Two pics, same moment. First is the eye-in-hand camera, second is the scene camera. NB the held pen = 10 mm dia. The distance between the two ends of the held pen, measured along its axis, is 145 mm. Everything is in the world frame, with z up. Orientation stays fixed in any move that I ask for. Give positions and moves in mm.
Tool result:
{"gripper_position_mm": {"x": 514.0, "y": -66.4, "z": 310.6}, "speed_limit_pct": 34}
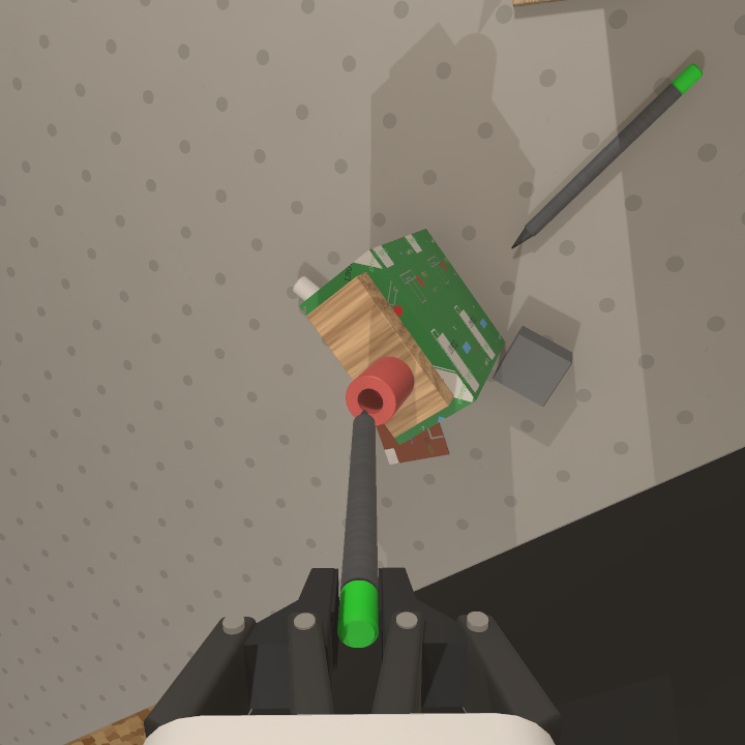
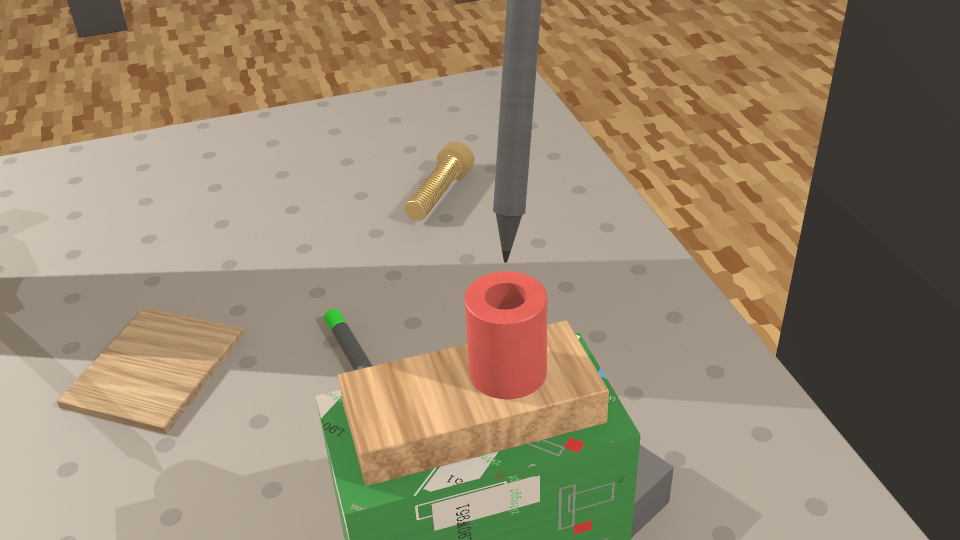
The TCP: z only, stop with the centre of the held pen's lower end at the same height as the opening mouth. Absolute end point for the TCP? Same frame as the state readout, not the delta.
{"x": 514.0, "y": -66.4, "z": 298.2}
